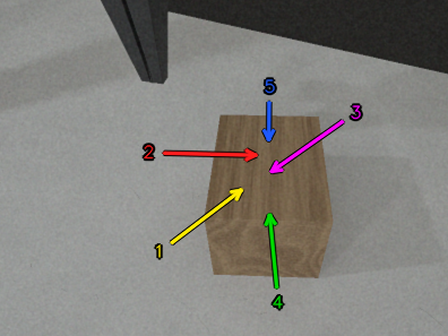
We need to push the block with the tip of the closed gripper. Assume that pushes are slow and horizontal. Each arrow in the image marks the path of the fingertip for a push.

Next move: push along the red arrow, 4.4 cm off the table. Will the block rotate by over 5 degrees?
Yes.
